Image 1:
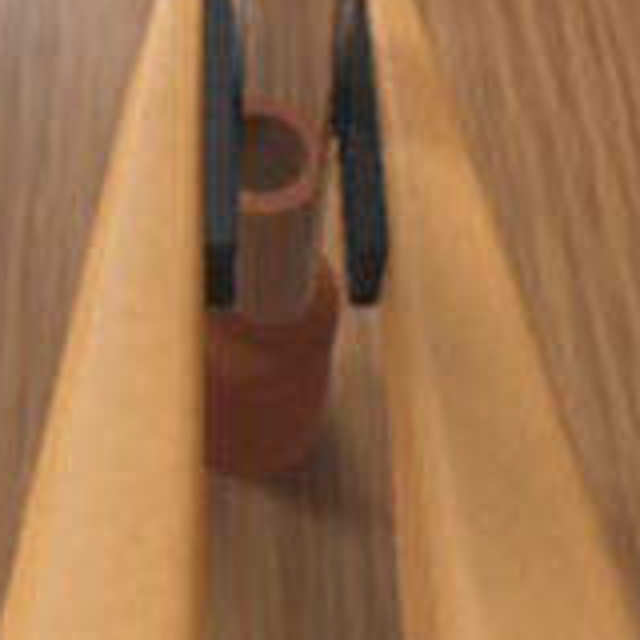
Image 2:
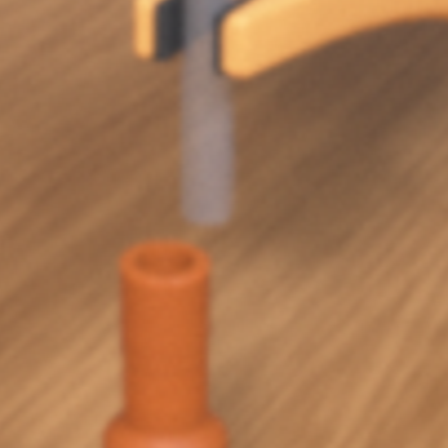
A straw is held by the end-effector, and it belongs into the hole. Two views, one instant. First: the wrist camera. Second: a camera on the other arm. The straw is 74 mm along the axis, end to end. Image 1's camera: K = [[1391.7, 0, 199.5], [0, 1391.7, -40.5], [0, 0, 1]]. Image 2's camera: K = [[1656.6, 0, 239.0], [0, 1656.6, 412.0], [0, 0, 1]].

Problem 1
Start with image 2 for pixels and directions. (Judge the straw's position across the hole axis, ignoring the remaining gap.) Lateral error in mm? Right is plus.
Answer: 7 mm
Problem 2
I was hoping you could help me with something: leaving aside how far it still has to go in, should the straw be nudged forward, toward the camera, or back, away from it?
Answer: forward
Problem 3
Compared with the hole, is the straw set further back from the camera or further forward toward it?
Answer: Further back
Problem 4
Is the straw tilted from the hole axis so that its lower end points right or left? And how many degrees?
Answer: 0 deg
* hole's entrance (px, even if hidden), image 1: x=261, y=152
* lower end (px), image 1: x=269, y=283
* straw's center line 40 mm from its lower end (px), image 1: x=288, y=51
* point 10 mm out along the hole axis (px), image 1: x=264, y=101
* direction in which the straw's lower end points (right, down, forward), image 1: [0.00, 0.64, 0.77]
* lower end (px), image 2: x=206, y=213
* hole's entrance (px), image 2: x=164, y=260
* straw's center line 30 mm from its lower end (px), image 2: x=209, y=51
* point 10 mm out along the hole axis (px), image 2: x=164, y=207
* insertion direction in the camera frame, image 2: [-0.02, 0.84, 0.54]
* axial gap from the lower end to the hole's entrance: 2 mm
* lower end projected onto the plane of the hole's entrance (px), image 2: x=206, y=222
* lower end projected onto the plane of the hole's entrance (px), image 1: x=268, y=291
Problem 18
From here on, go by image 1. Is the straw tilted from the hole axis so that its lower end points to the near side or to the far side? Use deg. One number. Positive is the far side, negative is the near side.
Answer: 0
